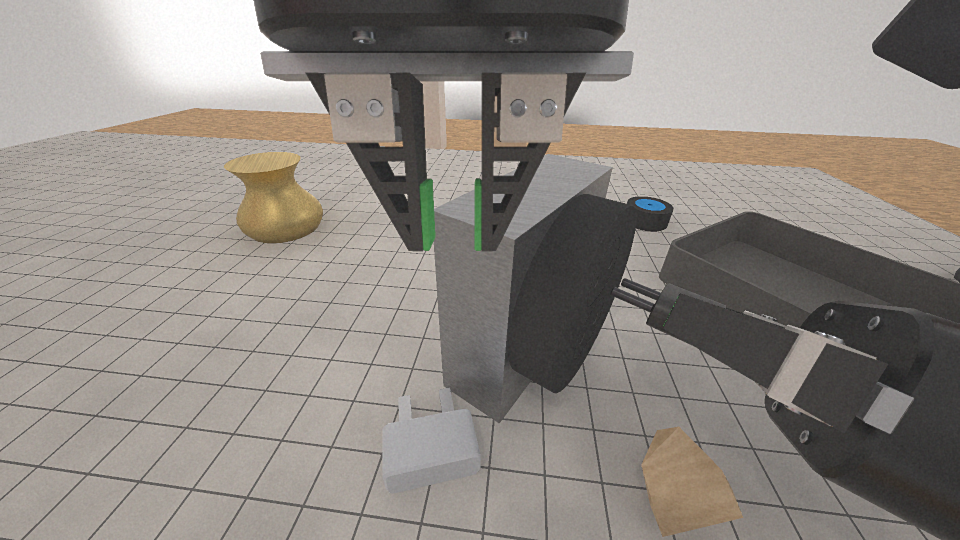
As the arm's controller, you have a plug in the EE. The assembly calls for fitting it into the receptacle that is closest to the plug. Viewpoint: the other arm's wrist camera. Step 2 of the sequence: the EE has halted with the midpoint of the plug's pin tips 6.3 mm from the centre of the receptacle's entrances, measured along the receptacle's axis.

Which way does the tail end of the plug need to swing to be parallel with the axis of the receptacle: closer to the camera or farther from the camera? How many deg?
0.0°
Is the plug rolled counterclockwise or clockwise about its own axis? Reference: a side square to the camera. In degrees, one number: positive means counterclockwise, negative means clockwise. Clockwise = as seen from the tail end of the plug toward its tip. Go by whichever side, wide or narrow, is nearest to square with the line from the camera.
+18.6
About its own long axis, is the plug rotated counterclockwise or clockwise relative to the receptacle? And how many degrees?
clockwise, 15.8°
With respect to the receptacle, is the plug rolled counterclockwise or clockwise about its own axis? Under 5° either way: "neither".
clockwise
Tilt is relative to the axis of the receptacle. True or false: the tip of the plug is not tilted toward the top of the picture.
False
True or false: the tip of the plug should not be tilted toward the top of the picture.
True
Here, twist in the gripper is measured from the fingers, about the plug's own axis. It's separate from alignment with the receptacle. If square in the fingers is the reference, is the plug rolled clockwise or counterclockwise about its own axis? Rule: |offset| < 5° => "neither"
counterclockwise
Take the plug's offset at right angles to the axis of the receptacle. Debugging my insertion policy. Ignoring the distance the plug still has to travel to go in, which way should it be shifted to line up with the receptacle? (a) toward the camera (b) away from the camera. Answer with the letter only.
a
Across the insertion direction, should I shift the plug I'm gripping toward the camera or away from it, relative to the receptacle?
I should shift it toward the camera.
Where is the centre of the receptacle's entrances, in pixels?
(604, 272)
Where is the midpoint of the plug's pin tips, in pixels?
(617, 285)
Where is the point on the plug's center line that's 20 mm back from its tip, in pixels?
(659, 303)
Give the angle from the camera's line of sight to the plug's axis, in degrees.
82.2°
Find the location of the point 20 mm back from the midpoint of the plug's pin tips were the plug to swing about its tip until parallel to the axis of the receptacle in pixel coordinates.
(660, 301)
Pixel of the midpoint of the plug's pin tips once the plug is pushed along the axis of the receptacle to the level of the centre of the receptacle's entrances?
(604, 281)
